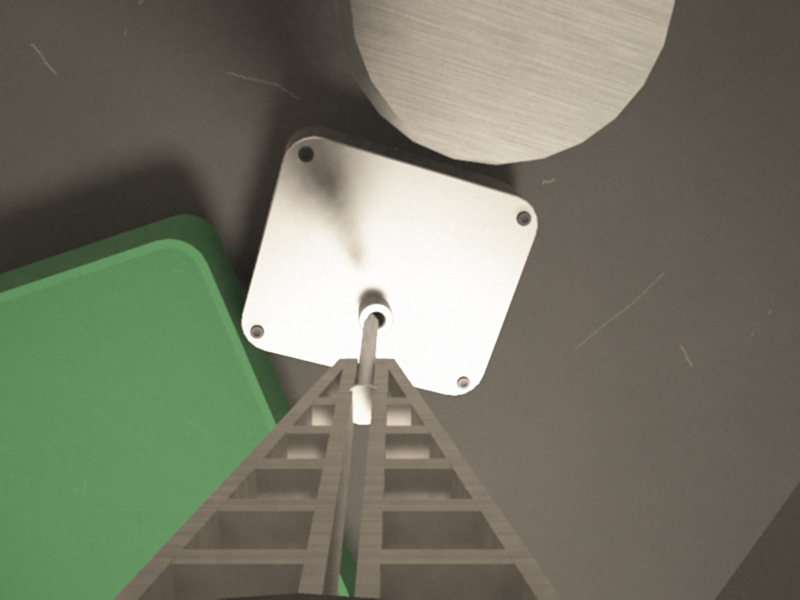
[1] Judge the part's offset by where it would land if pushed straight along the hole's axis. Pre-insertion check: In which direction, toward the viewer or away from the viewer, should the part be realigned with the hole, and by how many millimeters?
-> Away from the viewer, 4.6 mm

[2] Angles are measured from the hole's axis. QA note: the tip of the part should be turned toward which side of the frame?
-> Left

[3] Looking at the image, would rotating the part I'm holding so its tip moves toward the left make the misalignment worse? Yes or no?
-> No

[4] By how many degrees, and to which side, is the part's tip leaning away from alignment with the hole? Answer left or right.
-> 6 degrees, right

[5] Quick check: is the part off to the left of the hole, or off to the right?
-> It's off to the left.

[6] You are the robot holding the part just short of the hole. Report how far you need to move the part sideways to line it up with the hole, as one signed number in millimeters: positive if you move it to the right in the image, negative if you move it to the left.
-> +1.0 mm

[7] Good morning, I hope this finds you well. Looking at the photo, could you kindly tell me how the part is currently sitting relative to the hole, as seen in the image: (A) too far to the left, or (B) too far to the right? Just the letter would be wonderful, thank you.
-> A
